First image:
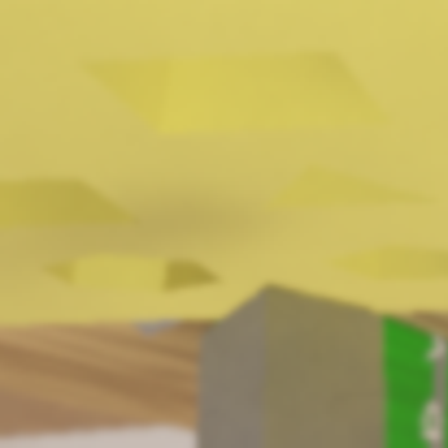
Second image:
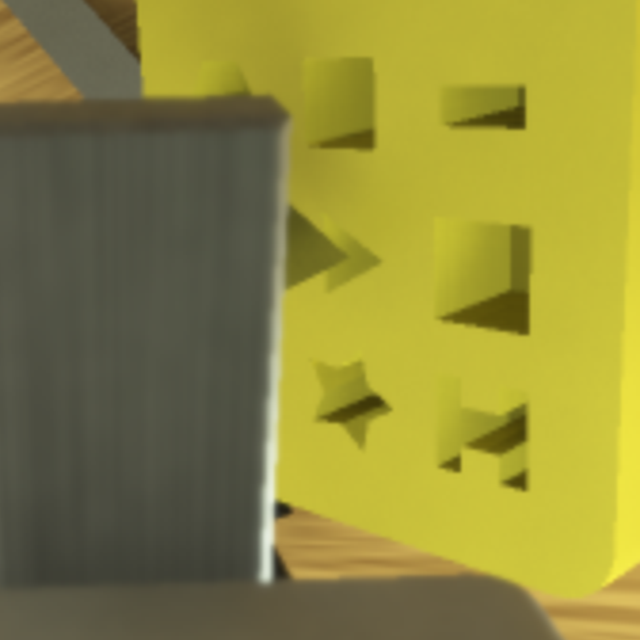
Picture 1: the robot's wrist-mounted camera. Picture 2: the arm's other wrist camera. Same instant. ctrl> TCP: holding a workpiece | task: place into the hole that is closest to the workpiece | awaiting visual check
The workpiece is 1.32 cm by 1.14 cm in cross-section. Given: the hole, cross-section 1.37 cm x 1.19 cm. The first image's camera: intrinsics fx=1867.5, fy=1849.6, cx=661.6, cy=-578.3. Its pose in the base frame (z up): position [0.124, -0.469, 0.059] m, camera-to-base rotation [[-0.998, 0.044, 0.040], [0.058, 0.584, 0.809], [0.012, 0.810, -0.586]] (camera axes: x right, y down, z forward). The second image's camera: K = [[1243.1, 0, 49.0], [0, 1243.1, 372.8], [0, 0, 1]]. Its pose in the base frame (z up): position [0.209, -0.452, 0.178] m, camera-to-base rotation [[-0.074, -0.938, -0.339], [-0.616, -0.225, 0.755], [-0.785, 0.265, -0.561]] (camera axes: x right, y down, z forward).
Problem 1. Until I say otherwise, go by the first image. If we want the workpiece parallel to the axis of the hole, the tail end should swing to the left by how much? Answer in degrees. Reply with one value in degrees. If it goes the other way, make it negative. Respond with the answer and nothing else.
+5
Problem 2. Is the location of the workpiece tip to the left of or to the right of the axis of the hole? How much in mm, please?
3 mm left
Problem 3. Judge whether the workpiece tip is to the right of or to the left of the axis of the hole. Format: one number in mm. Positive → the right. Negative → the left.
-3
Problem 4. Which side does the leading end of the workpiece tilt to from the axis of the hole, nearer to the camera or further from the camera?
Further
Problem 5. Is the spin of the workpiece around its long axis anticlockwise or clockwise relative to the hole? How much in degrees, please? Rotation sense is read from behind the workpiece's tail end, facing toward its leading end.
6° clockwise
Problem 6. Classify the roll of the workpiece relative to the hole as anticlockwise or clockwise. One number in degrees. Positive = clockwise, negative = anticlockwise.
+6
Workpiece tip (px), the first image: (283, 305)
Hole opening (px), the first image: (339, 192)
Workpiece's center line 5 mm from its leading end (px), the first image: (282, 381)
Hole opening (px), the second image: (343, 256)
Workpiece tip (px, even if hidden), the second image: (312, 246)
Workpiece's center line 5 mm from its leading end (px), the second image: (291, 256)
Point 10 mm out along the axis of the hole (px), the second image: (301, 270)
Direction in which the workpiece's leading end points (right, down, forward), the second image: [0.75, -0.37, 0.55]
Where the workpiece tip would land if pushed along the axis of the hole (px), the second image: (344, 236)
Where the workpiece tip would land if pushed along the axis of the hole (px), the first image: (294, 192)
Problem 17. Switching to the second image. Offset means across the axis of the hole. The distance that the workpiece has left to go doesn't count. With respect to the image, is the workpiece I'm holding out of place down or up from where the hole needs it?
up
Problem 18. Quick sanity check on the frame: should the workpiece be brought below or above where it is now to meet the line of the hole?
Below
